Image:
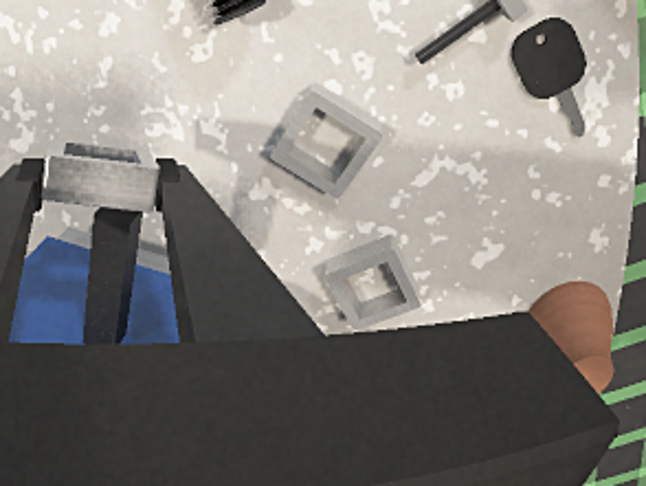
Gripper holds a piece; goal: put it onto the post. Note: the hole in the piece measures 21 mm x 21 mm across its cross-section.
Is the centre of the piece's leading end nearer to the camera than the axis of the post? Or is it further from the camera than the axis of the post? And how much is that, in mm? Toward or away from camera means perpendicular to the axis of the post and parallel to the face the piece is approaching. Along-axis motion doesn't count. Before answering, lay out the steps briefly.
Leading end at (96, 193), post at (119, 210)
Gap along the axis ≈ 5.7 mm
Pushed straight on, it lands at (94, 210)
Its miss has a component of 2.1 px nearer to the camera
Scale that way ≈ 1.76 px/mm
Offset = 2.1 / 1.76 = 1.2 mm
So: 1.2 mm nearer
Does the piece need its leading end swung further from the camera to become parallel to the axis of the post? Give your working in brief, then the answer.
If it were straight, the piece would be seen about 60° from end-on
It's seen about 77° from end-on
Its rear end leans 77 - 60 = 17° further from the camera, so its leading end points nearer to the camera
So: Yes
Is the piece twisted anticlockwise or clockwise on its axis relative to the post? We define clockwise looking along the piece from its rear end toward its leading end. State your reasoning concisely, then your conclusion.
Across its leading end, its midline runs from (44, 187) to (148, 199)
Matched to the post, that would run from (49, 183) to (146, 204)
So it's rolled about 23° anticlockwise
So: Anticlockwise
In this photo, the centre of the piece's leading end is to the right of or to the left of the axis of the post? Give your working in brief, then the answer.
Leading end at (96, 193), post at (119, 210)
Gap along the axis ≈ 5.7 mm
Pushed straight on, it lands at (94, 210)
Its miss has a component of 24.1 px to the left
Scale that way ≈ 3.42 px/mm
Offset = 24.1 / 3.42 = 7.0 mm
So: Left
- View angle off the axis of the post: 59°
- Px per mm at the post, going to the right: 3.4
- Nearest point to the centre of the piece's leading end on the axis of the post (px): (121, 194)
